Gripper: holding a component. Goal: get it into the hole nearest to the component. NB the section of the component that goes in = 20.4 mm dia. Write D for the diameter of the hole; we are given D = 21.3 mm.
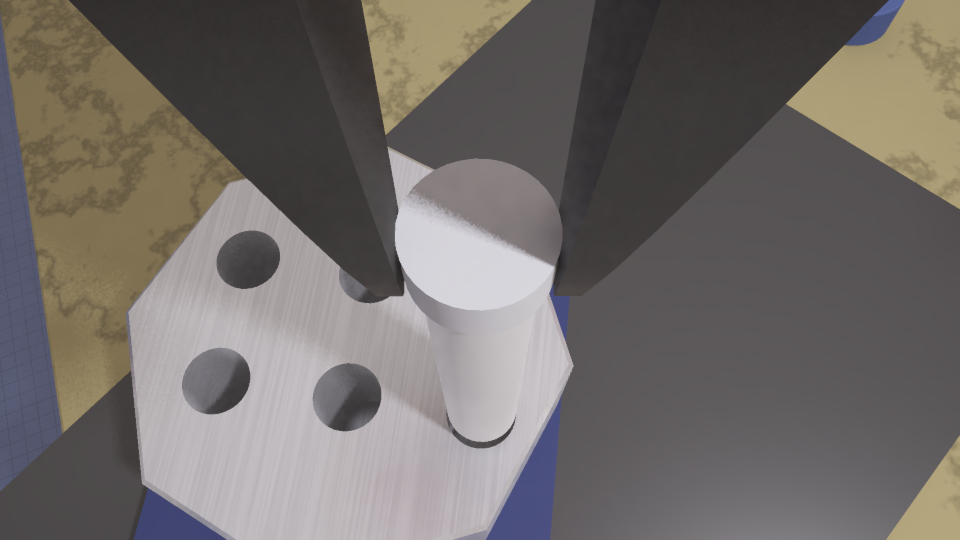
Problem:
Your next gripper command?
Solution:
It's lined up and straight, so slide it straight in.
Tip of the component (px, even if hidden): (481, 407)
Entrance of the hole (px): (481, 413)
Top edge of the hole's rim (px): (480, 379)
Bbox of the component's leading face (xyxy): [450, 377, 512, 438]
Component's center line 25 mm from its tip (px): (481, 387)
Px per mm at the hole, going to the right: 3.3
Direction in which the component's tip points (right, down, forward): [0.02, 0.39, 0.92]
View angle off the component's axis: 12°
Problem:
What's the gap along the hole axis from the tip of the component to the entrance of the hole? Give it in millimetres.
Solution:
Can't tell exactly when looking along the axis: roughly 1 to 25 mm. A look from the side would settle it.
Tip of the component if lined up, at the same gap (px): (481, 408)
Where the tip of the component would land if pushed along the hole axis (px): (481, 412)
